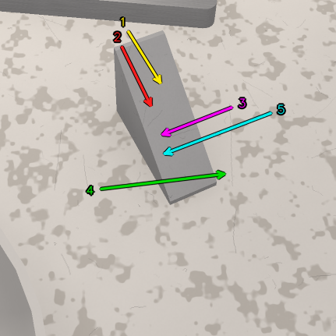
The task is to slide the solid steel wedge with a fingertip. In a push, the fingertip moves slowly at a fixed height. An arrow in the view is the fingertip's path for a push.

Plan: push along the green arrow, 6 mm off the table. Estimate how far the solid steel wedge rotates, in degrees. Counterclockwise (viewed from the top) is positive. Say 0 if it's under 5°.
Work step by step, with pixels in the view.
The push goes from [101, 188] to [224, 174].
In the view, it goes mostly right.
The center of mass is at [157, 113]. Projected to the push's height, it's at [157, 126].
The push's line passes below the center of mass.
Pushing right, below the center of mass, turns it counterclockwise.
Answer: 41
